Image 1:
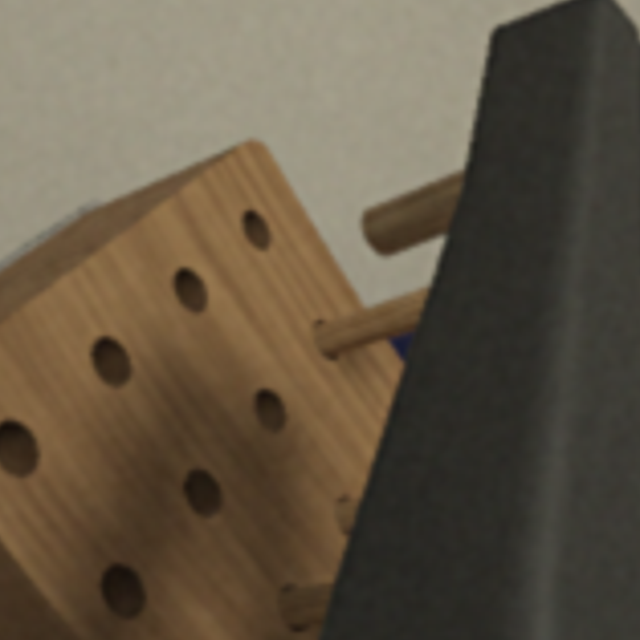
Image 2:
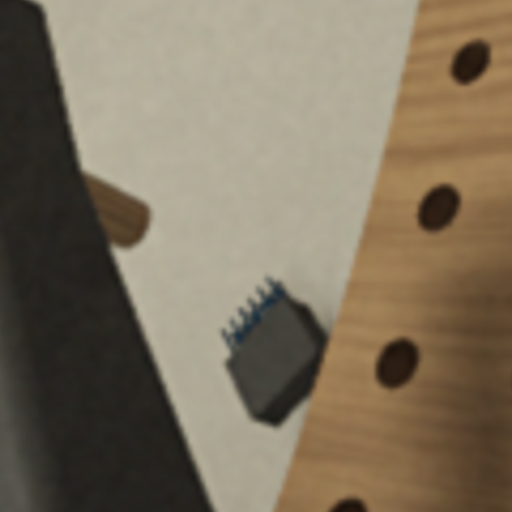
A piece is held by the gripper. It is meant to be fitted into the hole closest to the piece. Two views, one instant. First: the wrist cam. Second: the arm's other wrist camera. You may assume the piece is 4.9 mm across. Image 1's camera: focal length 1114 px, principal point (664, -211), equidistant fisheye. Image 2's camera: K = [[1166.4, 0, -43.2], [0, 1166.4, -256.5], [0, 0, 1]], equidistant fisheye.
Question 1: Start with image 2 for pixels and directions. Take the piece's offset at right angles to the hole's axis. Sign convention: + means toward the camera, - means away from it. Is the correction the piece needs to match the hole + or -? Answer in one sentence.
The correction is +.
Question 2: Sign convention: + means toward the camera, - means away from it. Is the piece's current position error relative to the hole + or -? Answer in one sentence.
The error is -.
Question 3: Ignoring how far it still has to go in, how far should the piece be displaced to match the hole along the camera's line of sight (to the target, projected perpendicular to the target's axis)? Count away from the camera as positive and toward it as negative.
-3 mm
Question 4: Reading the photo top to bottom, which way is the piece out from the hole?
Toward the top
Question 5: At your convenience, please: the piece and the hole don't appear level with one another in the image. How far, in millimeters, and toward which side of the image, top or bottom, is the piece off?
Toward the top, 1 mm
